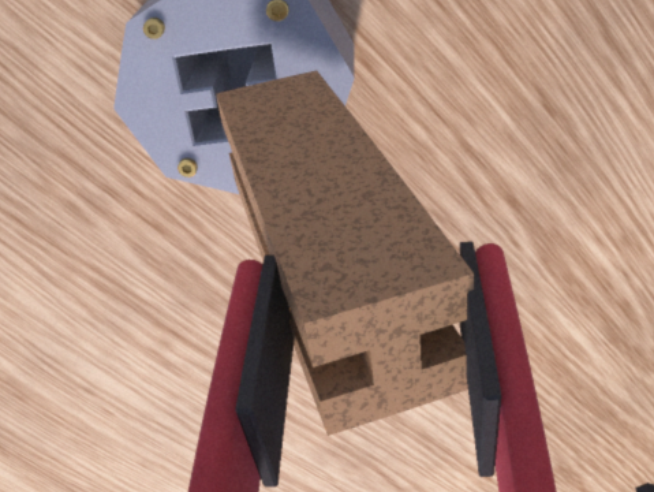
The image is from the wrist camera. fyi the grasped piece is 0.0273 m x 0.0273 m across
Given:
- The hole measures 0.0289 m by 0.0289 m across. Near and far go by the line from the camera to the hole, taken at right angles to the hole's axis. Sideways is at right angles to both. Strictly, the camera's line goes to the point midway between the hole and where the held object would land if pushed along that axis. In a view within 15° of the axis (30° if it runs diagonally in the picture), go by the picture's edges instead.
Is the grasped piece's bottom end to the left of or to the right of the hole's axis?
Right
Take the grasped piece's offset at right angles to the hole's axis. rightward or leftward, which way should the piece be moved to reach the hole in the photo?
leftward
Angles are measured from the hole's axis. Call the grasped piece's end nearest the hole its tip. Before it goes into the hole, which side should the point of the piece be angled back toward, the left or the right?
It should be angled back toward the right.
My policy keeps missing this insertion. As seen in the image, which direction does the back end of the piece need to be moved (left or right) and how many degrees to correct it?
Left, 16 degrees
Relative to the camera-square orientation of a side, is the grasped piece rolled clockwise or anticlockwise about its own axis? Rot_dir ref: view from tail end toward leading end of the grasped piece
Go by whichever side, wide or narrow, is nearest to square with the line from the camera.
Clockwise
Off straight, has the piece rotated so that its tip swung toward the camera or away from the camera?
Away from the camera
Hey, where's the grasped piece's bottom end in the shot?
(274, 127)
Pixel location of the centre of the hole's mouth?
(230, 95)
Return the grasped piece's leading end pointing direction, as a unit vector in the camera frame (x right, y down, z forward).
[-0.33, -0.59, 0.74]
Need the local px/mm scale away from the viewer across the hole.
3.0
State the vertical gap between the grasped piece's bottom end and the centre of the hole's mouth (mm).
20.3
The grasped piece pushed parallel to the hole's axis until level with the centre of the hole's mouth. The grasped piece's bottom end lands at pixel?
(281, 97)
